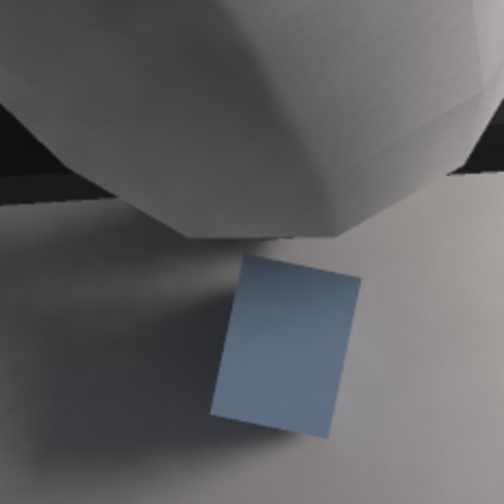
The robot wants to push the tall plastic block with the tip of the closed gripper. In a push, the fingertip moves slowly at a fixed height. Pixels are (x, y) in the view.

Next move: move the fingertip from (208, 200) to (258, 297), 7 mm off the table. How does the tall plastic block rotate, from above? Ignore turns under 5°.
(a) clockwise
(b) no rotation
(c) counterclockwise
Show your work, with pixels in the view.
In the view, it goes mostly down.
The center of mass is at (286, 351).
The push's line passes through the center of mass.
Pushing down, through the center of mass, slides it with almost no turn.
Answer: b
